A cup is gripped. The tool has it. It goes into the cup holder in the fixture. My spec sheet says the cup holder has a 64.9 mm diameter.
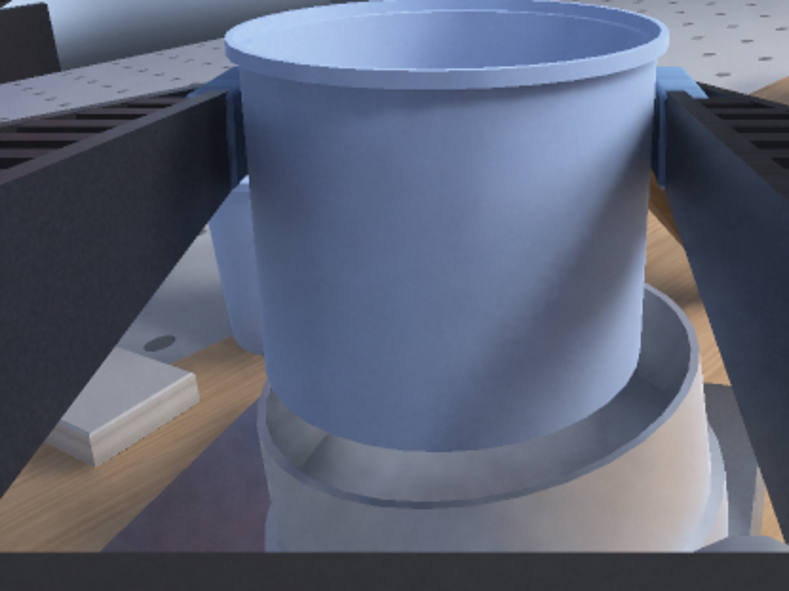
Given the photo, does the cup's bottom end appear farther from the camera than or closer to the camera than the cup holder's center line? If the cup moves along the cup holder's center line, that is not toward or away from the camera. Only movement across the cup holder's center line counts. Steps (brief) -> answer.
Lower end at (455, 335), cup holder at (480, 355)
Gap along the axis ≈ 7.3 mm
Pushed straight in, it lands at (462, 381)
Its miss has a component of 21.8 px closer to the camera
Scale that way ≈ 3.48 px/mm
Offset = 21.8 / 3.48 = 6.3 mm
=> closer
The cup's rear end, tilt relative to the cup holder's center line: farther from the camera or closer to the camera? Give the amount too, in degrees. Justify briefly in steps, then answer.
If it were straight, the cup would be seen about 62° from end-on
It's seen about 61° from end-on
Its rear end leans 62 - 61 = 1° closer to the camera, so its lower end points farther from the camera
=> closer, 1°
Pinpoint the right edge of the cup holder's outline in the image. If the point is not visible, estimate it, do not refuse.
(680, 318)
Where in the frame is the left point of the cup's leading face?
(267, 348)
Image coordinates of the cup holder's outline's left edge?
(268, 394)
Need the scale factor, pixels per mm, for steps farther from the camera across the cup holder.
3.3
